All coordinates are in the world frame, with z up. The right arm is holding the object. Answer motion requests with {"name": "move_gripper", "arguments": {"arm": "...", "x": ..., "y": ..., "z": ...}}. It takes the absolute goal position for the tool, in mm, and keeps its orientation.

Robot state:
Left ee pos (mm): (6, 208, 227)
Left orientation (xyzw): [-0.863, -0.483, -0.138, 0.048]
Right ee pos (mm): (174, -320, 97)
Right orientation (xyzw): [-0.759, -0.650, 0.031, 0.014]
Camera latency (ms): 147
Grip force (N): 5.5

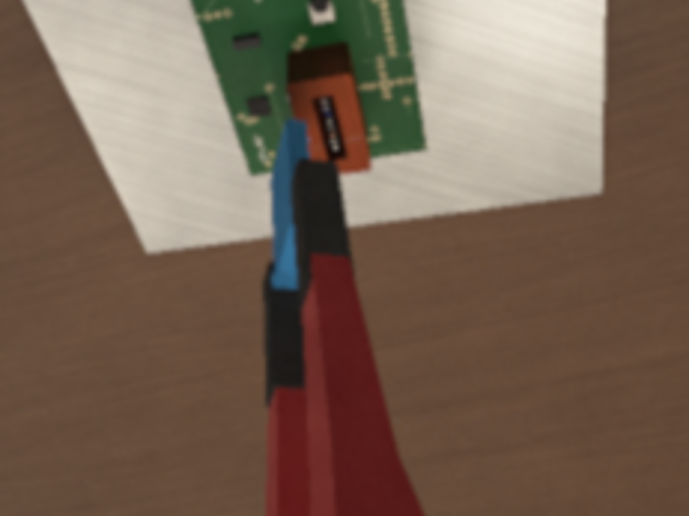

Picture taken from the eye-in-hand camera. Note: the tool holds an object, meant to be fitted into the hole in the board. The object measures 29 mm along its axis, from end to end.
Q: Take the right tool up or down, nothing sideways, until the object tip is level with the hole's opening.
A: {"name": "move_gripper", "arguments": {"arm": "right", "x": 174, "y": -320, "z": 92}}

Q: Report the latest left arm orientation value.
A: [-0.863, -0.483, -0.138, 0.048]
